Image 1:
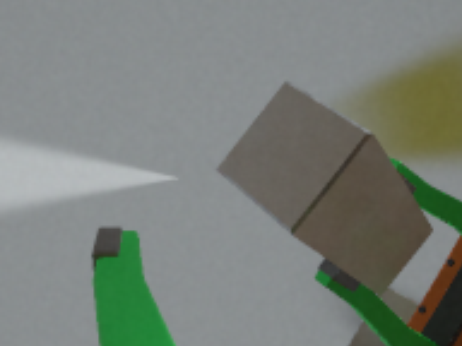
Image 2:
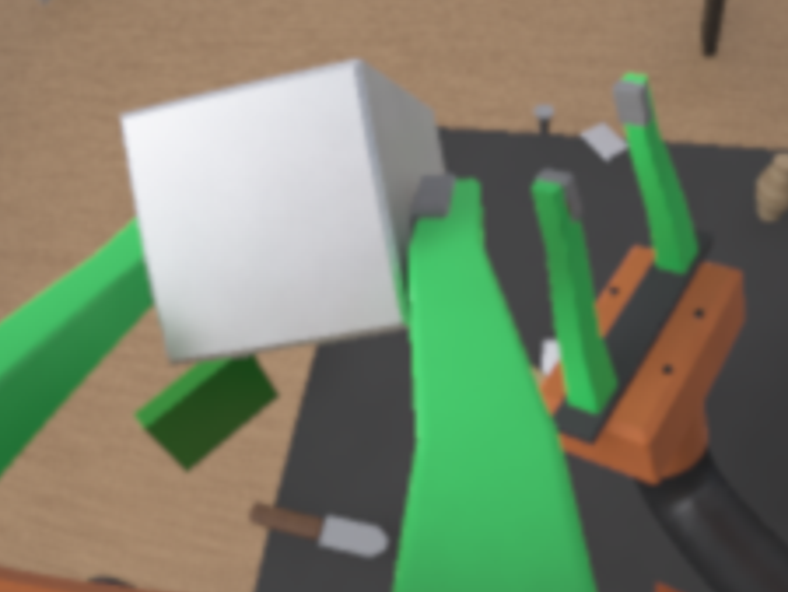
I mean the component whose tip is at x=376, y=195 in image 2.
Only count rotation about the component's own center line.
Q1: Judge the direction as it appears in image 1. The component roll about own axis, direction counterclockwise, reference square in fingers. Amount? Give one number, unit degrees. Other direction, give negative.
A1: -8
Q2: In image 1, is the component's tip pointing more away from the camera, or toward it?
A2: toward
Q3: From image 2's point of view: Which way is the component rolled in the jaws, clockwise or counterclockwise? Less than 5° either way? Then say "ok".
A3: counterclockwise
